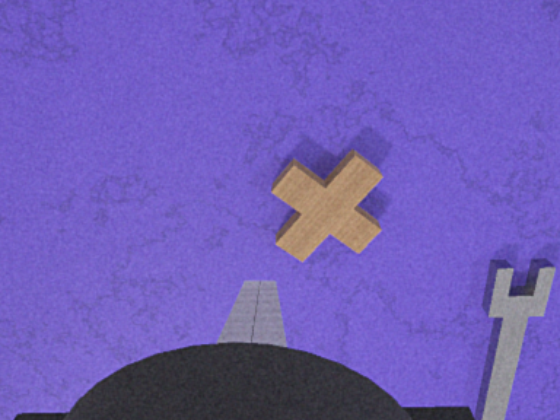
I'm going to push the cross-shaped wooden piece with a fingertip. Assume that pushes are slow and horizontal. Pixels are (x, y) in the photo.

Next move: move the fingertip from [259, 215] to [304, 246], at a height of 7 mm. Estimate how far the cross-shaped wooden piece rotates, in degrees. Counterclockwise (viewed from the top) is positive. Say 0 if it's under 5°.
28
